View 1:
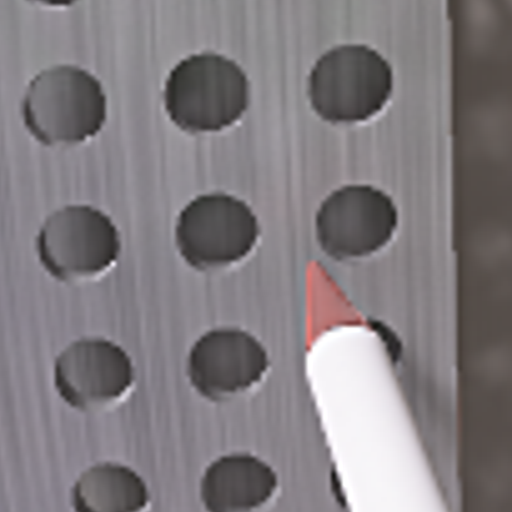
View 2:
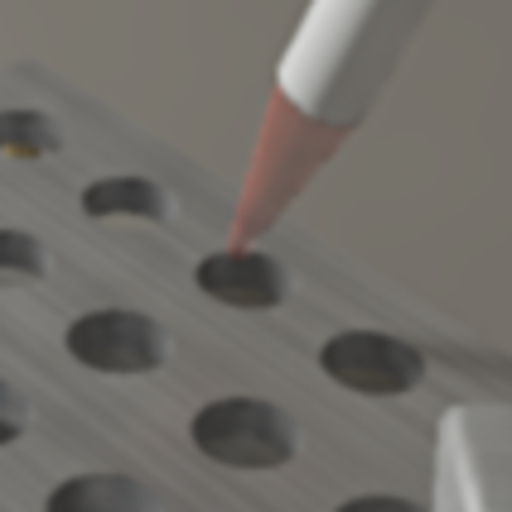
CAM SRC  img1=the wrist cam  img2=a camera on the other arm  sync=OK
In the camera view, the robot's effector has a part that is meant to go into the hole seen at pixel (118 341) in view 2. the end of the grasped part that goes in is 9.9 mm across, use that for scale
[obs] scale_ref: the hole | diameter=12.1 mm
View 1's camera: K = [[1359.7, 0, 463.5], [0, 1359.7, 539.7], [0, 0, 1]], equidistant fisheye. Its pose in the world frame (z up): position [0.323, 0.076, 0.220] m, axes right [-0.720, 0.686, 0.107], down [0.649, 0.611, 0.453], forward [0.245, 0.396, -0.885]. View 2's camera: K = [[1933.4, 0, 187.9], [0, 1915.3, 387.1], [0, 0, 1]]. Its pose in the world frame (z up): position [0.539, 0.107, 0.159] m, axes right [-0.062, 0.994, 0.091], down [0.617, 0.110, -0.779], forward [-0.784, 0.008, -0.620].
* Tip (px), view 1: x=313, y=266
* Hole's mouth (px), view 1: x=216, y=234
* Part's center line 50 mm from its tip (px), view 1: x=394, y=493
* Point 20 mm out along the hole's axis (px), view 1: x=206, y=271
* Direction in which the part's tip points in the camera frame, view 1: [-0.26, -0.65, 0.71]
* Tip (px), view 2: x=234, y=252
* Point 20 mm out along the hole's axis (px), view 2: x=131, y=192
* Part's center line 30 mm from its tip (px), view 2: x=350, y=45
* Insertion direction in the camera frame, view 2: [-0.09, 0.78, 0.62]
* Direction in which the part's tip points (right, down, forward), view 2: [-0.38, 0.67, 0.64]
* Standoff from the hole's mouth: 8 mm
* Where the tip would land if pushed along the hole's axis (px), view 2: x=226, y=312
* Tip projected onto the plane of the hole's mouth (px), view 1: x=312, y=251
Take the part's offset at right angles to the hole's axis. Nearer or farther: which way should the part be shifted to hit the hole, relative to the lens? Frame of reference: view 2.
Nearer
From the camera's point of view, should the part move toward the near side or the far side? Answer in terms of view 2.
Toward the near side.
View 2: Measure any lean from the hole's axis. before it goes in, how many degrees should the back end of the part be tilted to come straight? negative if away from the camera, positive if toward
-4°
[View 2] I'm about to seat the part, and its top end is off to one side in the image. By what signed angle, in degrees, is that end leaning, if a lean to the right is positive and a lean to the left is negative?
17°
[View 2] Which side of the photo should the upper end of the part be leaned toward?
The left.
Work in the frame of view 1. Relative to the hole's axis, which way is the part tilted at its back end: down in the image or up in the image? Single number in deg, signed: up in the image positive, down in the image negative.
-15
